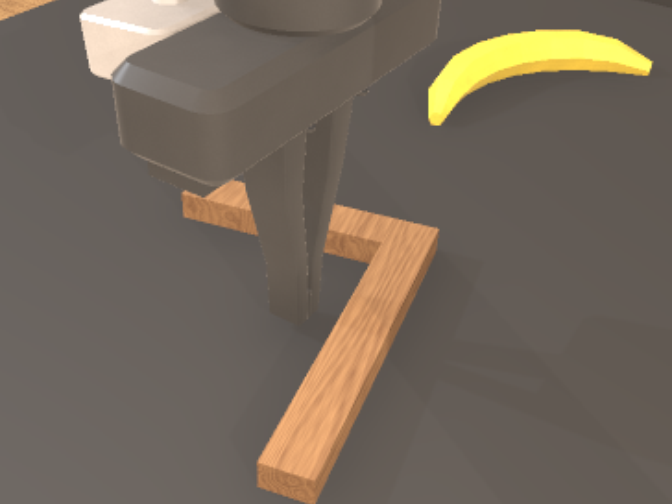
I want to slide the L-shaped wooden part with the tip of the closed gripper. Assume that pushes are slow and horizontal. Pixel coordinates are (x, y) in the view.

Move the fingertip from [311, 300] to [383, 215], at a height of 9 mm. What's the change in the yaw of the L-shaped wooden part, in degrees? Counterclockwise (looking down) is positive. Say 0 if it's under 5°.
0
